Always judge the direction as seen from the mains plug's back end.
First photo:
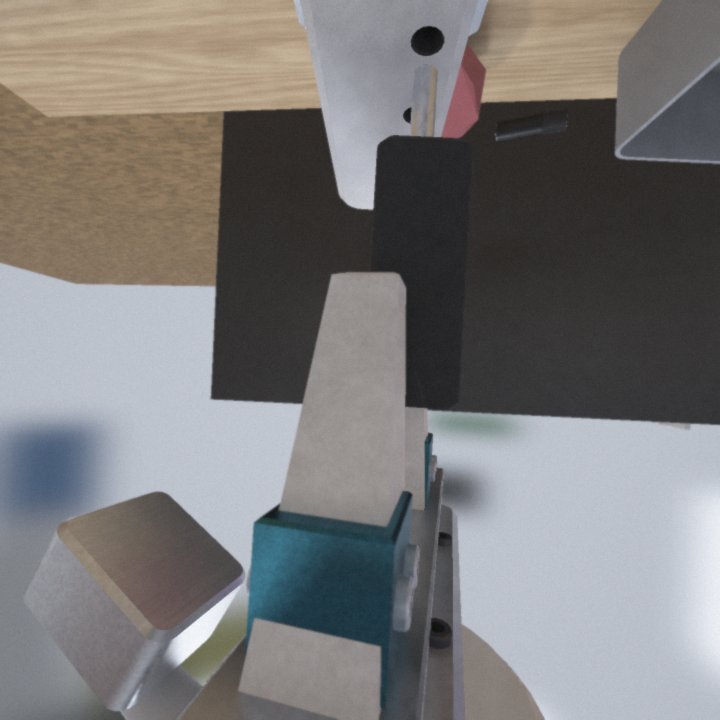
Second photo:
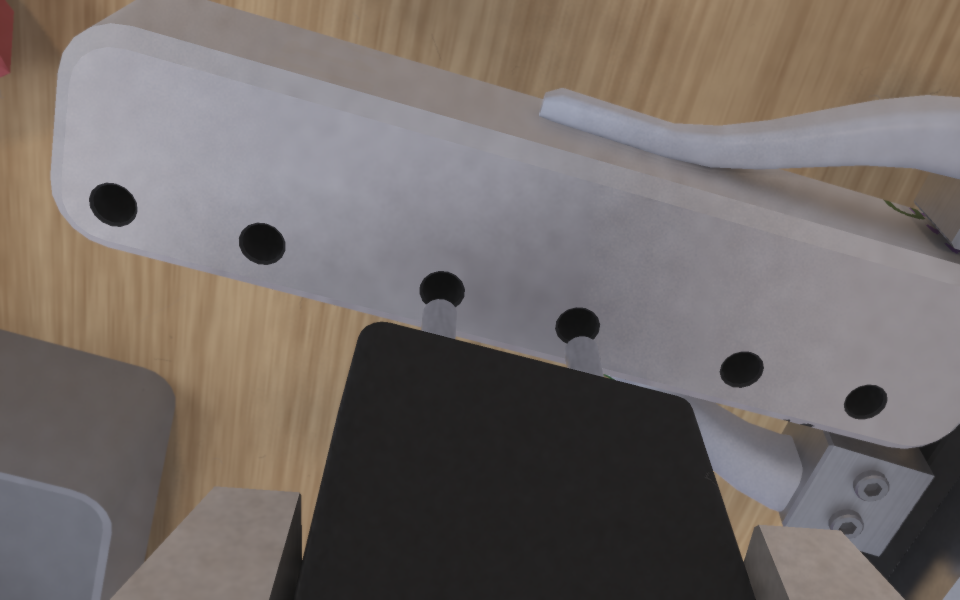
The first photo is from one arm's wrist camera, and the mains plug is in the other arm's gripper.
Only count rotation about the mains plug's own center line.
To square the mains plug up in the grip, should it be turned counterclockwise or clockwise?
Counterclockwise

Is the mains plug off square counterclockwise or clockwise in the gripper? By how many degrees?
11.6 degrees clockwise
